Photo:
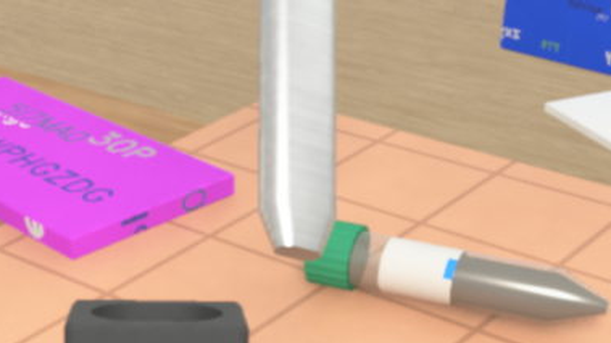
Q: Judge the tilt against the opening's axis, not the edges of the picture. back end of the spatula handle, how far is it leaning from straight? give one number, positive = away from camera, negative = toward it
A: +31°
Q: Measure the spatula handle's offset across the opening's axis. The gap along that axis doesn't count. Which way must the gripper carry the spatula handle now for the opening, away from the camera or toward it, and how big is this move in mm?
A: Toward the camera, 7 mm.
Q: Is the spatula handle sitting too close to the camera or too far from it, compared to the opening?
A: Too far
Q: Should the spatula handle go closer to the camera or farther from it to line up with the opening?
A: Closer
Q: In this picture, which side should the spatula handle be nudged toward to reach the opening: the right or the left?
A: It should be nudged toward the left.
